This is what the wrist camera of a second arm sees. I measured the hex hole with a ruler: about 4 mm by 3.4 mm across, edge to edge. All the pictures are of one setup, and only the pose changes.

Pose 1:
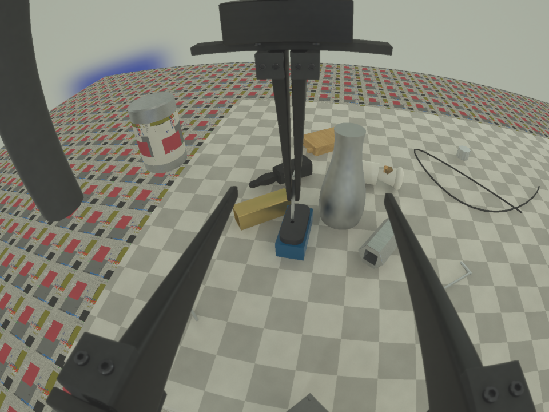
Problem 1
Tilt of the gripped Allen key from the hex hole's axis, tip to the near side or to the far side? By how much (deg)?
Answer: 3° to the near side
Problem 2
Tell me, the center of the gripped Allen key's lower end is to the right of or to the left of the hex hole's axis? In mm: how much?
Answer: 0 mm
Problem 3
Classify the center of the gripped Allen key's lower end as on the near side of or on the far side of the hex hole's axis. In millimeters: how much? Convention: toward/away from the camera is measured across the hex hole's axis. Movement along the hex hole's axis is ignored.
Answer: 3 mm to the near side
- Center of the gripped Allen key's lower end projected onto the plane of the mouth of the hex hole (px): (292, 224)
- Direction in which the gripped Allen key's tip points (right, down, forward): [0.01, 0.78, 0.62]

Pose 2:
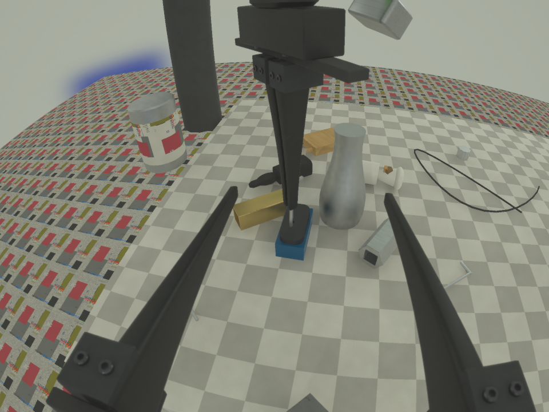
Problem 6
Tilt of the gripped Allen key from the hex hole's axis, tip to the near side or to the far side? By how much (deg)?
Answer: 3° to the near side
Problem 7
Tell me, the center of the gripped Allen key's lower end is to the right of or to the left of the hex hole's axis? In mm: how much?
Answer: 1 mm left
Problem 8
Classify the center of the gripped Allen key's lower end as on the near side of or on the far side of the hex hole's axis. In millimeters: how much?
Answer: 8 mm to the near side
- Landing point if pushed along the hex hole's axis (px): (291, 228)
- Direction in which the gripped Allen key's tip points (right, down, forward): [0.02, 0.79, 0.61]

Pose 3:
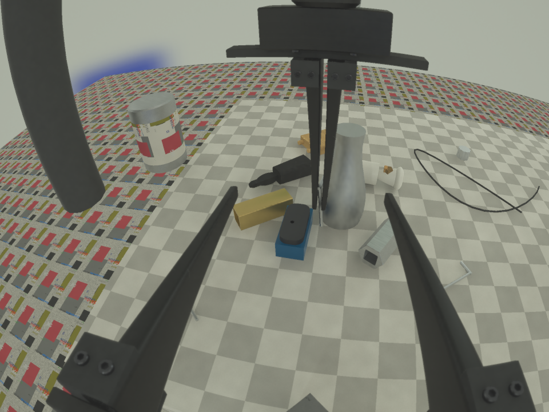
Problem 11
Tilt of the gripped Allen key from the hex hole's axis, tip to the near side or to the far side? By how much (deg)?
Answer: 1° to the far side
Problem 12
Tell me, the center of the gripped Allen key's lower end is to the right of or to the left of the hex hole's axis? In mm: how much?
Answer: 26 mm right
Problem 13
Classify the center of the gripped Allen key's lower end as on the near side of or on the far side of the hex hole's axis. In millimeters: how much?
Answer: 6 mm to the near side
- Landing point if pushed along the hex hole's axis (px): (321, 227)
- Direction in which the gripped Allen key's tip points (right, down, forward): [0.14, 0.74, 0.65]
